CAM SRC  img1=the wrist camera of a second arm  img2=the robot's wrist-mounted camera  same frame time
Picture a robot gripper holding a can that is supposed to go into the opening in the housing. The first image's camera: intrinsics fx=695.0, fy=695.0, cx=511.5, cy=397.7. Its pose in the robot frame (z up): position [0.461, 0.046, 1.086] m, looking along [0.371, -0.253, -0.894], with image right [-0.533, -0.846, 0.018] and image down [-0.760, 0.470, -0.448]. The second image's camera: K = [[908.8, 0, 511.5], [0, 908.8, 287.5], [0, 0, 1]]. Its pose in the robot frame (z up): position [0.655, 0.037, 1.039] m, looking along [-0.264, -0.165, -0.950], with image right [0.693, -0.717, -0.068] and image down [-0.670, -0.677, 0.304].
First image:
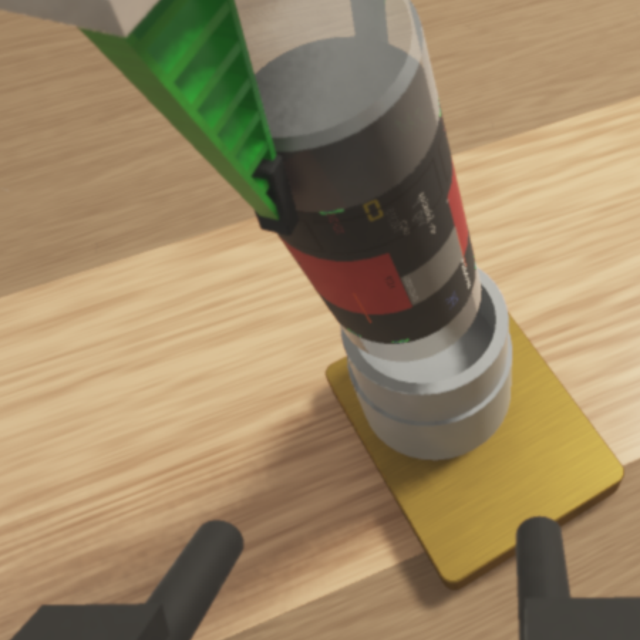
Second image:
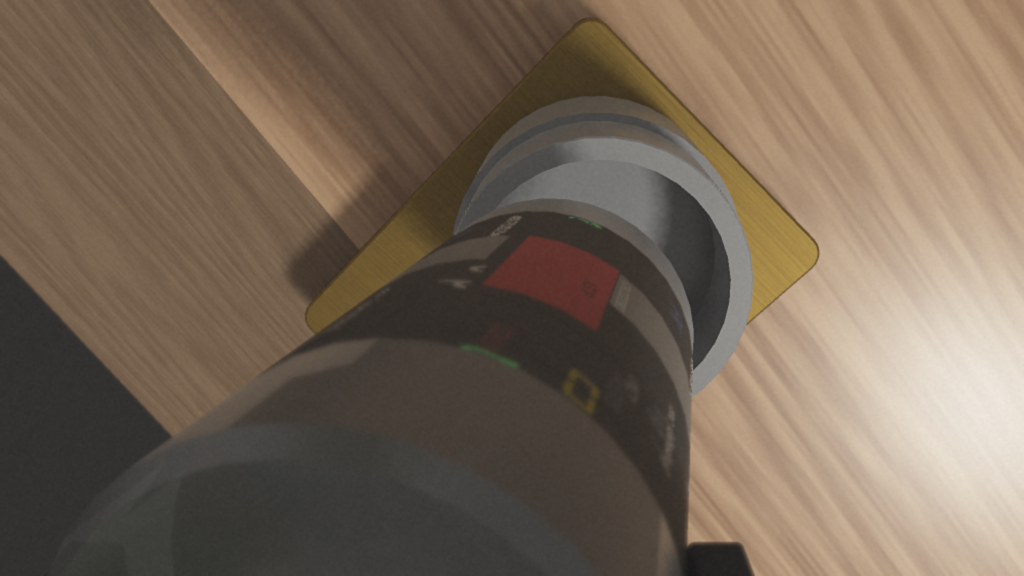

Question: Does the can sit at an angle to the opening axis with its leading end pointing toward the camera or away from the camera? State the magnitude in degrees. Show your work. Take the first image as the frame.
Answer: If it were straight, the can would be seen about 36° from end-on
It's seen about 31° from end-on
Its back end leans 36 - 31 = 5° toward the camera, so its leading end points away from the camera
So: Away, 5°

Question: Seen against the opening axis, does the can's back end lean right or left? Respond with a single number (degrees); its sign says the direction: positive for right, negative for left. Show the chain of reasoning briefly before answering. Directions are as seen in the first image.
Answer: Leading end at [409, 297]
50 mm back along its center line: [375, 219]
If it were straight, that would be at [391, 204]
The difference has a component of 18.2 px left
At about 3.26 px/mm, that's 18.2 / 3.26 = 5.6 mm
Its back end leans asin(5.6 / 50) = 6° that way, so its leading end points right
So: -6

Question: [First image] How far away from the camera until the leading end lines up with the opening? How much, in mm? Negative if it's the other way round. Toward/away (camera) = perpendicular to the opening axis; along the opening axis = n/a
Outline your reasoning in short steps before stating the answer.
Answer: The first image: leading end at [409, 297], opening at [424, 319]
The second image: leading end at [554, 332], opening at [597, 289]
Let g be the gap along the axis, d the offset away from the first image's camera, and s the offset to the right in the first image
s ≈ -4.3 mm
In the first image it looks 9.2 mm out along the axis: 0.55 g + 0.83 d + 0.01 s = 9.2
In the second image it looks -9.2 mm across the axis (right is positive): 0.94 d + 0.35 s = -9.2
Solving: g = 29.2 mm, d = -8.2 mm
So: 8.2
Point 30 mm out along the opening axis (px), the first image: [417, 276]
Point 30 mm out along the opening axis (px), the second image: [600, 336]
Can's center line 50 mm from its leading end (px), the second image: [501, 430]
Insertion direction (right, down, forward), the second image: [0.07, -0.30, 0.95]
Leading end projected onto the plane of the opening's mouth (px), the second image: [557, 288]
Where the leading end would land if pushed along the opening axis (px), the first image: [417, 337]

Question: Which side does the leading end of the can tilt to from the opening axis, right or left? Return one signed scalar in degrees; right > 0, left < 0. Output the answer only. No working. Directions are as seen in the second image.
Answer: 7
